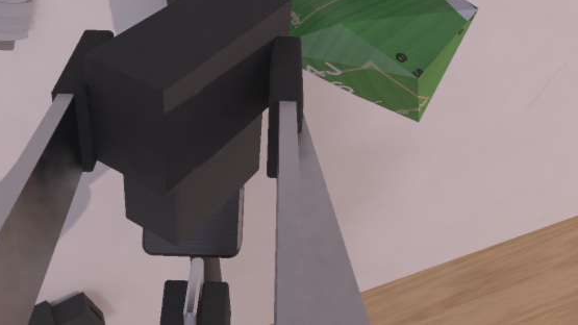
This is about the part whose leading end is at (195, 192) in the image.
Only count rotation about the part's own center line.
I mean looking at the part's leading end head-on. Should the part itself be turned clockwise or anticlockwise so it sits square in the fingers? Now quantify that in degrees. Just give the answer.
clockwise, 31.8°
